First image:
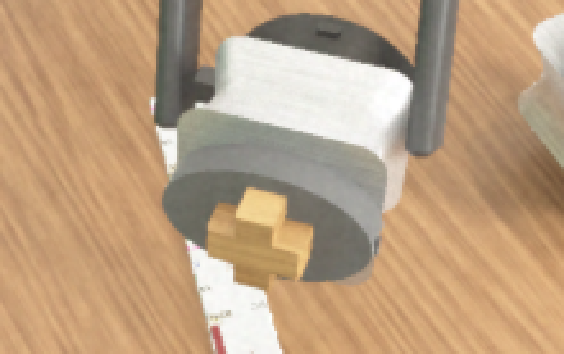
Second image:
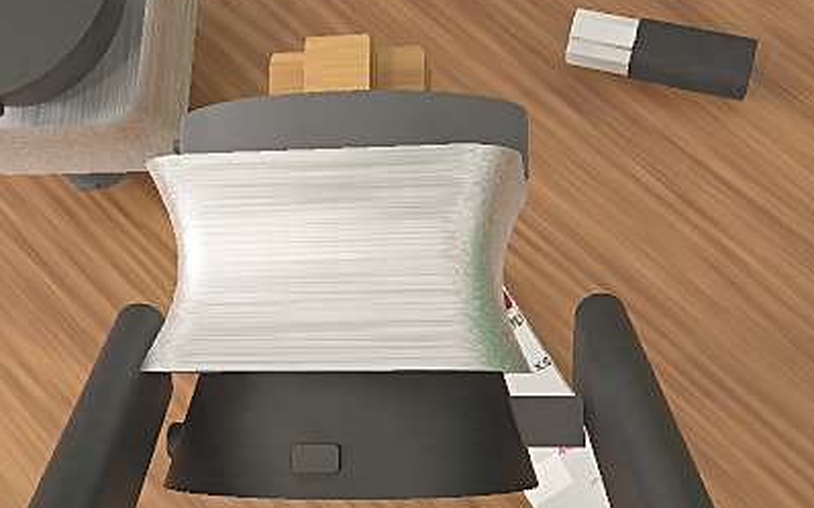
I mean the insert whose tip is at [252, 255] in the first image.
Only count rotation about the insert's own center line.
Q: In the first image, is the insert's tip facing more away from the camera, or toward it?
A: toward
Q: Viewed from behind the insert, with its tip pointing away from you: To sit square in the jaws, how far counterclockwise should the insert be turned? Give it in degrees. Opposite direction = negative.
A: -9
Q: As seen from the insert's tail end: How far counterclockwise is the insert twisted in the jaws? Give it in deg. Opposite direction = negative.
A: +9
